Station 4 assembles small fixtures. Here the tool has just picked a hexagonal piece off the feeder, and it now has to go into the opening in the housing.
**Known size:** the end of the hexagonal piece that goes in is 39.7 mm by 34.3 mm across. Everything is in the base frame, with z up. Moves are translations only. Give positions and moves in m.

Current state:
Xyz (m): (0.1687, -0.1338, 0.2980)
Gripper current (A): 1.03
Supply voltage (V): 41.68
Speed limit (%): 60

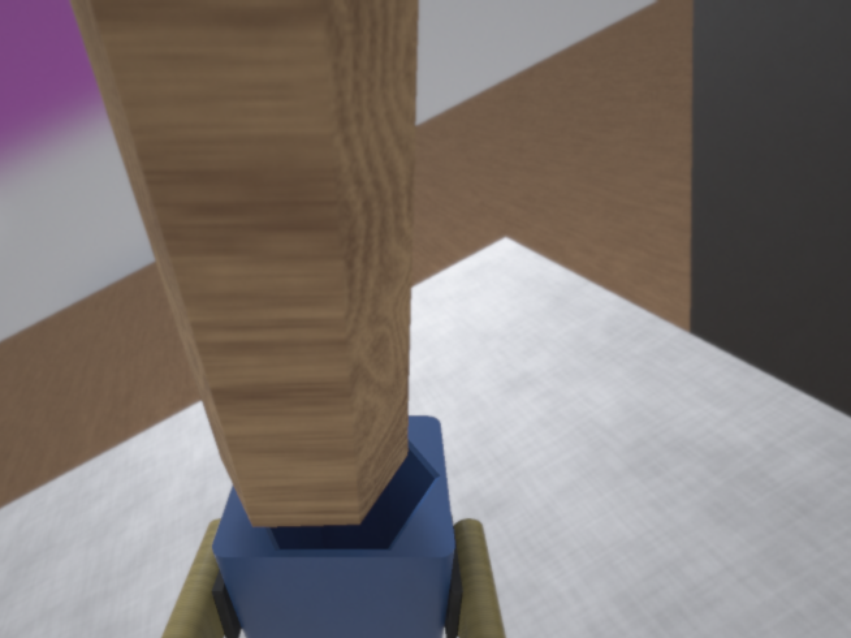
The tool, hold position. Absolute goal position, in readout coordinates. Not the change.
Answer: (0.1687, -0.1338, 0.2980)
